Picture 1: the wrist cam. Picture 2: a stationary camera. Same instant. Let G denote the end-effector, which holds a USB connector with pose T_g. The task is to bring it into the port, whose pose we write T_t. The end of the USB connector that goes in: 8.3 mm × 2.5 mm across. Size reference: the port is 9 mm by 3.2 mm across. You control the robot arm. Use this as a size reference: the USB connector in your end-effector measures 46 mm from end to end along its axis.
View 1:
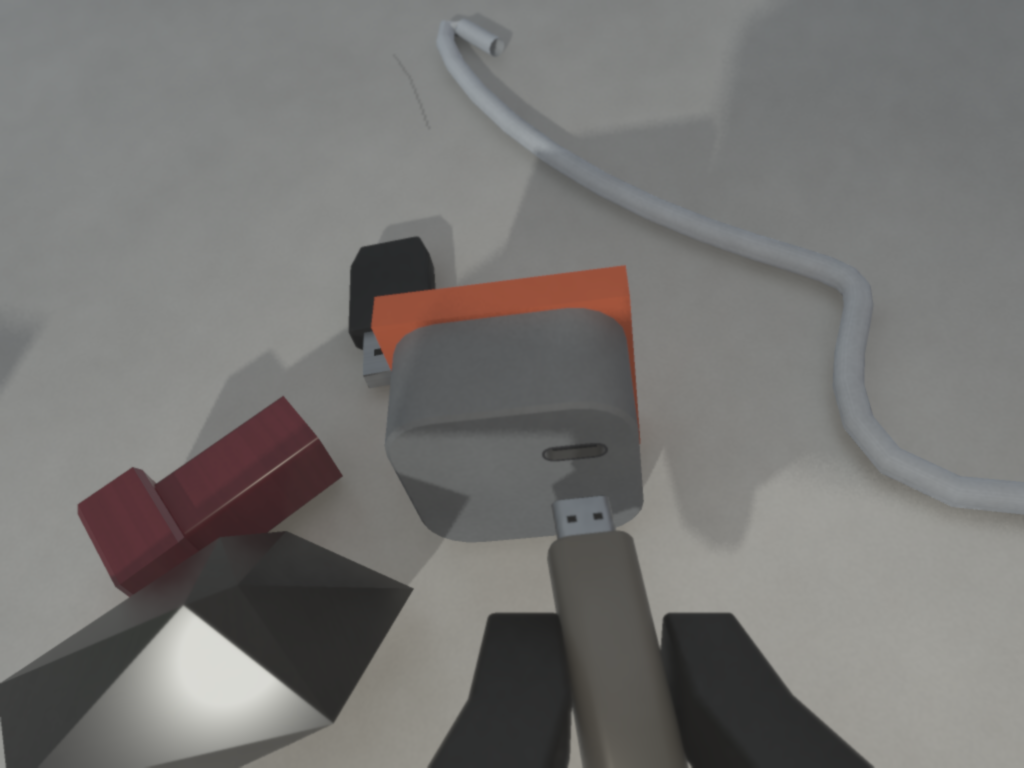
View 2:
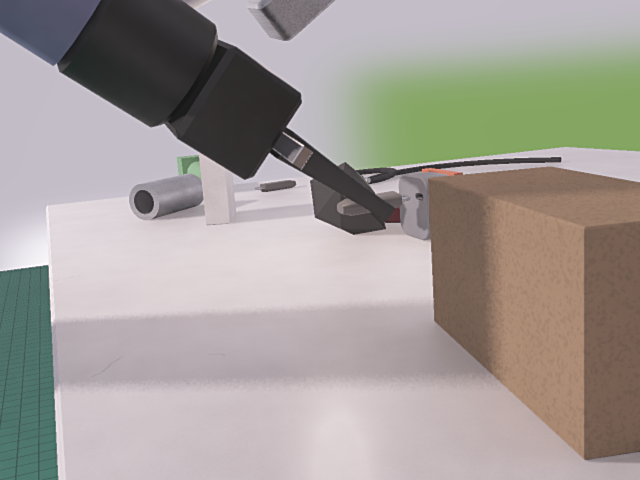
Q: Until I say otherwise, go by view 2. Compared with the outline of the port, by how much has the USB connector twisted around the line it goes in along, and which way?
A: Clockwise, 11°.
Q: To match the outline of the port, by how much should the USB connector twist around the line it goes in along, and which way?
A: Anticlockwise, 11°.
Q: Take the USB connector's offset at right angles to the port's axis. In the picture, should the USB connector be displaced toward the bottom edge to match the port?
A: Yes
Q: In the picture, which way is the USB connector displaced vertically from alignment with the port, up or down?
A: Up
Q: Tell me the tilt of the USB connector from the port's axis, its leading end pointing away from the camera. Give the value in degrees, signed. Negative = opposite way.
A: 6
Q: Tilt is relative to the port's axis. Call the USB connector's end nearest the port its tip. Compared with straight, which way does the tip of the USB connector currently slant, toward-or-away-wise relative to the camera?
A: Away from the camera
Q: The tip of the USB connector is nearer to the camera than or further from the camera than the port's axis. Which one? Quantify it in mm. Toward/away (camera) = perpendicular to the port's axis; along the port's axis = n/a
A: 0.4 mm nearer
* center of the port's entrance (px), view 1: [574, 452]
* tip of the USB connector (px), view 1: [579, 500]
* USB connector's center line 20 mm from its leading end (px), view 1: [608, 639]
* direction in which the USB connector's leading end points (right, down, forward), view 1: [-0.13, -0.79, 0.60]
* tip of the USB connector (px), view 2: [406, 196]
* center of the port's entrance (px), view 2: [419, 196]
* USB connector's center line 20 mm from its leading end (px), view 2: [378, 202]
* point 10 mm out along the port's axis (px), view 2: [404, 198]
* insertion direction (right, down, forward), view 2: [0.93, -0.14, 0.33]
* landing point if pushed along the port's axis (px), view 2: [419, 195]
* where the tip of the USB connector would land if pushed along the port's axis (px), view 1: [575, 449]
